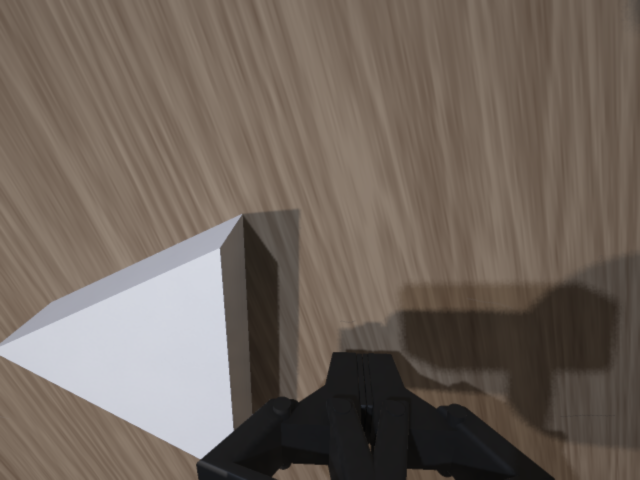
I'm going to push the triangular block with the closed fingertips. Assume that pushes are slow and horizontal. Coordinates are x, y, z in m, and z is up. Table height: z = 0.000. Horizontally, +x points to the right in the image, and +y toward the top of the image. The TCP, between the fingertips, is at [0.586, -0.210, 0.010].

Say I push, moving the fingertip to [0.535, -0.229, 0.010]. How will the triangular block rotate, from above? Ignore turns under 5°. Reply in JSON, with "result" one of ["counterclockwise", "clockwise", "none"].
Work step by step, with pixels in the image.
The push goes from [360, 370] to [208, 410].
In the image, it goes mostly left.
The center of mass is at [168, 341].
The push's line passes below the center of mass.
Pushing left, below the center of mass, turns it clockwise.
Answer: {"result": "clockwise"}

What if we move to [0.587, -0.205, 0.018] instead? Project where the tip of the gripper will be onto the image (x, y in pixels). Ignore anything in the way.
[366, 374]
